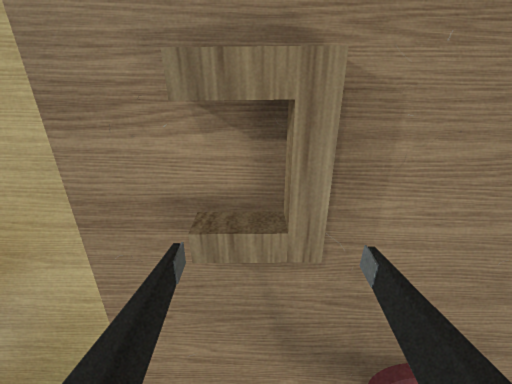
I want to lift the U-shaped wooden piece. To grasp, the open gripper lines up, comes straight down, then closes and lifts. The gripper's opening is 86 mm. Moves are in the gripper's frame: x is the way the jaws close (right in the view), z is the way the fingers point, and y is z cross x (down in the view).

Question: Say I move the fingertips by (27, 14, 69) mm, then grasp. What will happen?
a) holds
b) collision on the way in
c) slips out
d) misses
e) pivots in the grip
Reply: a
